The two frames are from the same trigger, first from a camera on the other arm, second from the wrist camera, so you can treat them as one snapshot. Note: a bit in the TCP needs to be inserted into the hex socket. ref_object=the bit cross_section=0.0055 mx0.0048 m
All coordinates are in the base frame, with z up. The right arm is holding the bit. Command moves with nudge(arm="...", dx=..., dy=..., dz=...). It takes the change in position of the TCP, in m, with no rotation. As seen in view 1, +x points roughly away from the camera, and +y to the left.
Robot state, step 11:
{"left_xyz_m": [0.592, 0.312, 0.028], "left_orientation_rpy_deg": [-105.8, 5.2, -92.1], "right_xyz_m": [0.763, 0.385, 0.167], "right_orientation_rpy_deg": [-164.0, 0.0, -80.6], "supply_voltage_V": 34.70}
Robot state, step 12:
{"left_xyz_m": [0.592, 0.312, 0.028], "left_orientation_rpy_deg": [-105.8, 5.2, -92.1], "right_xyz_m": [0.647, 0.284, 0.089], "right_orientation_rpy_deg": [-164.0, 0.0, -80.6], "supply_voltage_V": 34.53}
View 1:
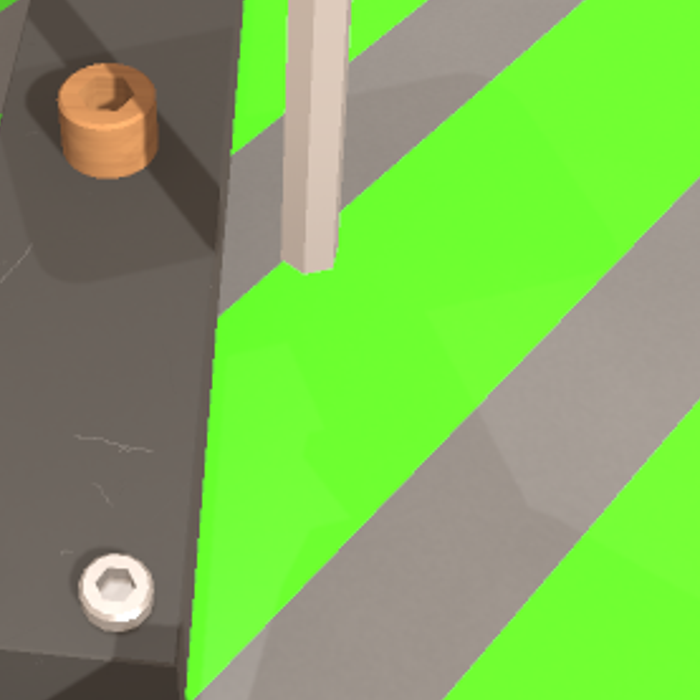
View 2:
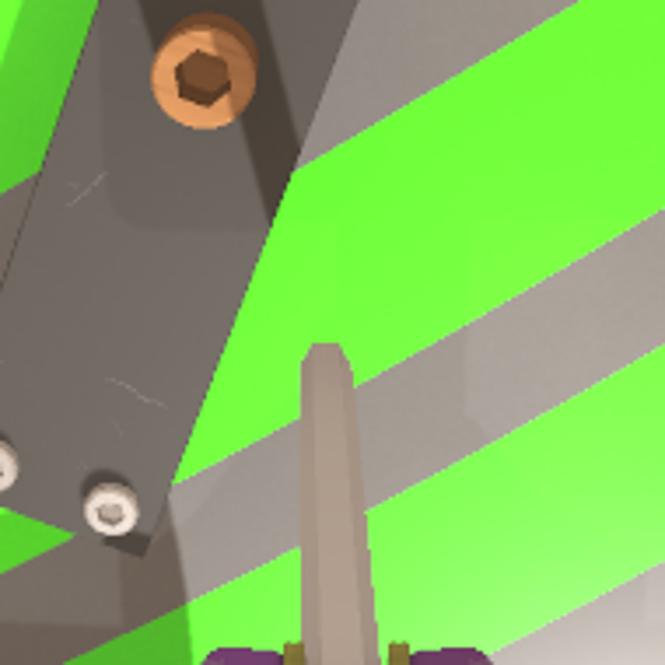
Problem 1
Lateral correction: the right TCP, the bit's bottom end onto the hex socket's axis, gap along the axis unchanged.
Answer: nudge(arm="right", dx=0.028, dy=0.017, dz=0.000)
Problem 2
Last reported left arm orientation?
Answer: [-105.8, 5.2, -92.1]
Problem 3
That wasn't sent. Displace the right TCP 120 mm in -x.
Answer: nudge(arm="right", dx=-0.120, dy=0.000, dz=0.000)
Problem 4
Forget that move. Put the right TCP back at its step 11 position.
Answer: nudge(arm="right", dx=0.116, dy=0.101, dz=0.078)
